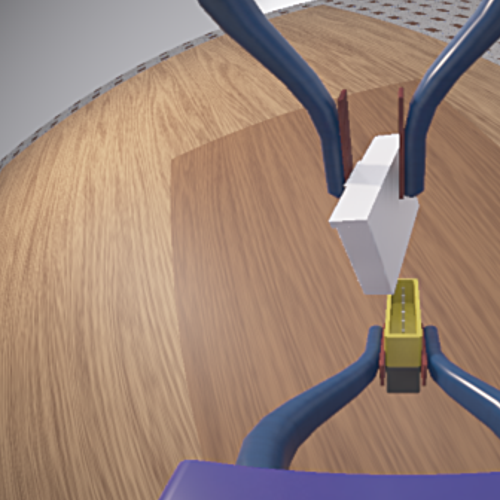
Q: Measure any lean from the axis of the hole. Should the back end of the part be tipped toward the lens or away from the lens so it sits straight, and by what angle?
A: Away from the lens, 22°
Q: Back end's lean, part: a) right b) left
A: b
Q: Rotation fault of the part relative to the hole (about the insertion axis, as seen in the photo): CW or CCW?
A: CW
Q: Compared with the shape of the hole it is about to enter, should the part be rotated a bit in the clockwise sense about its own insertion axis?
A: No
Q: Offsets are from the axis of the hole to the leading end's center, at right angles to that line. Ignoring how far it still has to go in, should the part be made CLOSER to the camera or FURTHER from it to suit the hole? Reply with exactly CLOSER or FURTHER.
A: FURTHER
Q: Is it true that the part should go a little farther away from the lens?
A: Yes
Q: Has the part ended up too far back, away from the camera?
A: No
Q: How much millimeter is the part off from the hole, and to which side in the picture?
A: 3 mm to the left
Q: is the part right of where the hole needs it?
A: no
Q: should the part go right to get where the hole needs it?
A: yes
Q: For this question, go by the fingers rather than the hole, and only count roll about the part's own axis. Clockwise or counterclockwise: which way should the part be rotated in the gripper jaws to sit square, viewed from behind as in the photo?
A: Counterclockwise
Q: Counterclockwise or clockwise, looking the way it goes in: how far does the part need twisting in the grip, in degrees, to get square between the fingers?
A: counterclockwise, 12 degrees
